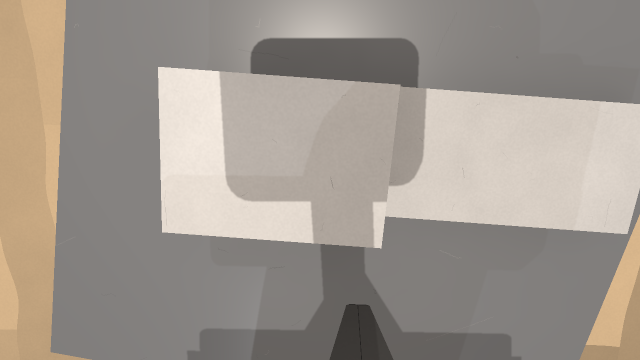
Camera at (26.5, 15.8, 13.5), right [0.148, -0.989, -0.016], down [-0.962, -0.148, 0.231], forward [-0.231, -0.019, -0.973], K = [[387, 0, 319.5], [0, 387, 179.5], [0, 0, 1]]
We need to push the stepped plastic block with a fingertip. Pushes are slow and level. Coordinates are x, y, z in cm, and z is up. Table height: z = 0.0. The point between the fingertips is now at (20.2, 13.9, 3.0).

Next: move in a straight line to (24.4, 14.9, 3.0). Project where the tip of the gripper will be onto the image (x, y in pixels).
(347, 168)

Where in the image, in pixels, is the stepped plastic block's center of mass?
(363, 152)

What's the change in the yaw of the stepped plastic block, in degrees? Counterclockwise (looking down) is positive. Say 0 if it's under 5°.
-7
